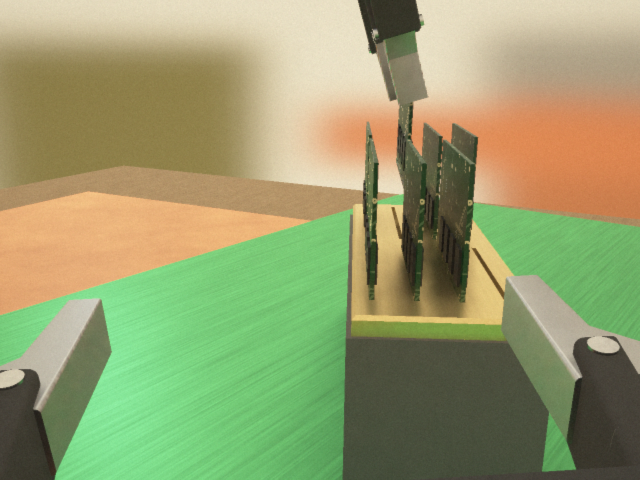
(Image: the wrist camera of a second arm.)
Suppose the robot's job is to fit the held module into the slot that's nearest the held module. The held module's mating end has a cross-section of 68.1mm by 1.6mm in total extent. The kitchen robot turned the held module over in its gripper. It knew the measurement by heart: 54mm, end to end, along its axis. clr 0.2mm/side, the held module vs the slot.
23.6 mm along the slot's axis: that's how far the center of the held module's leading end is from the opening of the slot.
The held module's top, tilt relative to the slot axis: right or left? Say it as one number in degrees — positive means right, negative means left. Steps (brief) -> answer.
Lower end at (401, 176)
30 mm back along its center line: (404, 117)
If it were straight, that would be at (404, 116)
The difference has a component of 0.6 px right
At about 2.05 px/mm, that's 0.6 / 2.05 = 0.3 mm
Its top leans asin(0.3 / 30) = 1° that way, so its lower end points left
Answer: 1
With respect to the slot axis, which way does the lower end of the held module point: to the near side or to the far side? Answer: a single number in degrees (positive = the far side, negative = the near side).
4
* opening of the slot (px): (396, 221)
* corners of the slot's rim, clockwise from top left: (391, 207), (394, 207), (403, 238), (398, 238)
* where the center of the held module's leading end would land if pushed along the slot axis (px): (399, 222)
